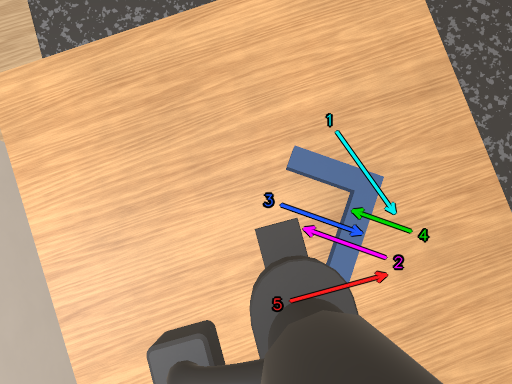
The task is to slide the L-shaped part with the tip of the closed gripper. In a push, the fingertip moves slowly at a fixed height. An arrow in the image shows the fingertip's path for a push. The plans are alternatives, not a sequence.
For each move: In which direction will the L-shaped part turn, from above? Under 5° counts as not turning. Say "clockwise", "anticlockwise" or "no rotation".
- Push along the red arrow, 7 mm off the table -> anticlockwise
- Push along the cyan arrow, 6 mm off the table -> clockwise
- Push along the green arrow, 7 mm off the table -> no rotation
